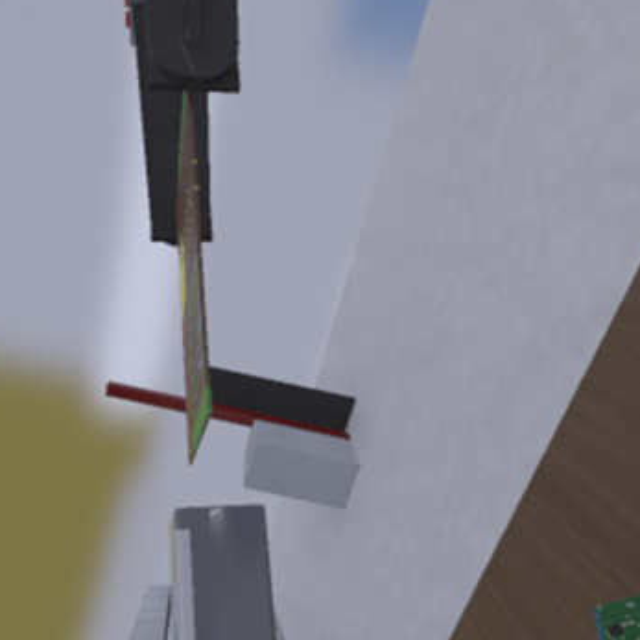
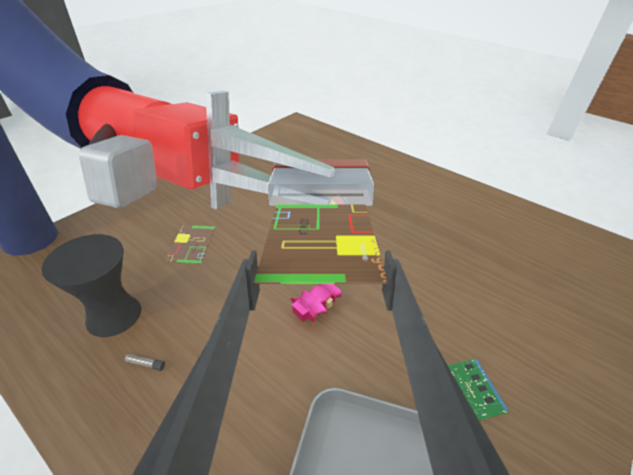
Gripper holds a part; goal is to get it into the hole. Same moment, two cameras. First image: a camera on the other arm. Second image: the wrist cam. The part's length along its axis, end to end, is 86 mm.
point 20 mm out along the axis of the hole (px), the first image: (197, 435)
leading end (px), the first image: (198, 445)
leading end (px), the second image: (320, 204)
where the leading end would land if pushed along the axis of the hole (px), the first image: (202, 520)
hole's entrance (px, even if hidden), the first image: (202, 520)
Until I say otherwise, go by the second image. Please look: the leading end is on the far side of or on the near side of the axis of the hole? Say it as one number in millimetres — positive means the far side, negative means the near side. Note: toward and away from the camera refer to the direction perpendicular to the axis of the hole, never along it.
0
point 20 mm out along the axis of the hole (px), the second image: (320, 206)
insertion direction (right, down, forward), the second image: [0.00, -0.44, 0.90]
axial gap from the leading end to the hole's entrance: 18 mm
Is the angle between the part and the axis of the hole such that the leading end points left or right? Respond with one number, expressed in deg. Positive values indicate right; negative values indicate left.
0
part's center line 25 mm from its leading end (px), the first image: (192, 347)
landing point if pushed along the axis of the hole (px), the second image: (320, 194)
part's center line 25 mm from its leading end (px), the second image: (320, 221)
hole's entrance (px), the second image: (320, 194)
